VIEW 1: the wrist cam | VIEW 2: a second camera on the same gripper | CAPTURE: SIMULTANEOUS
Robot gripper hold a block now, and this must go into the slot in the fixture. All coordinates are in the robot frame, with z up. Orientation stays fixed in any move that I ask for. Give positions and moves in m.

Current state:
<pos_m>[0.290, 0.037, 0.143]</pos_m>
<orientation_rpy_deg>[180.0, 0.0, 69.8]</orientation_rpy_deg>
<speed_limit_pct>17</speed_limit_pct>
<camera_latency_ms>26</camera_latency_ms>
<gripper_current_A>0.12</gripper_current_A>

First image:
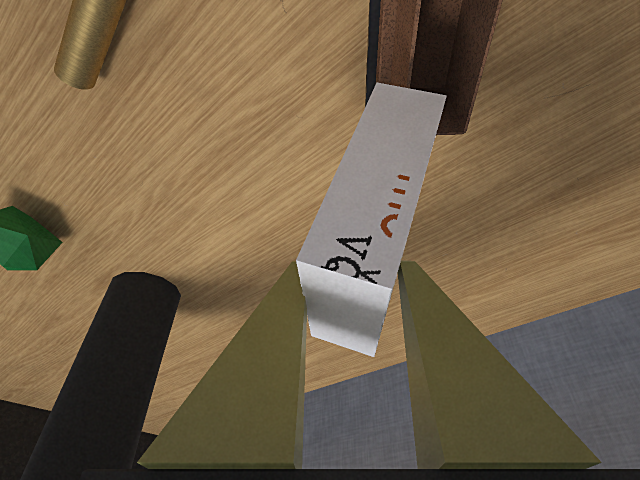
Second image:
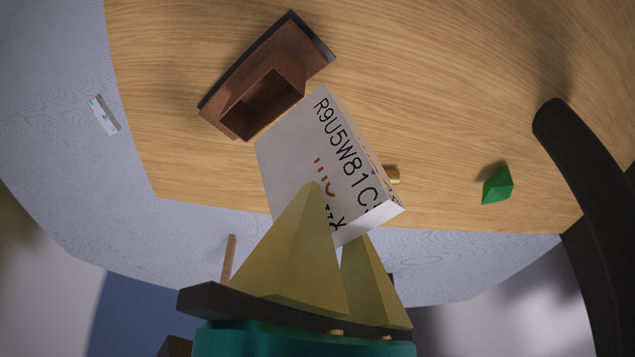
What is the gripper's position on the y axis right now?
0.037
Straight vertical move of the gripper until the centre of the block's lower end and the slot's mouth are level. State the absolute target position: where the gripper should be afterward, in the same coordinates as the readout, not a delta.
[0.290, 0.037, 0.124]
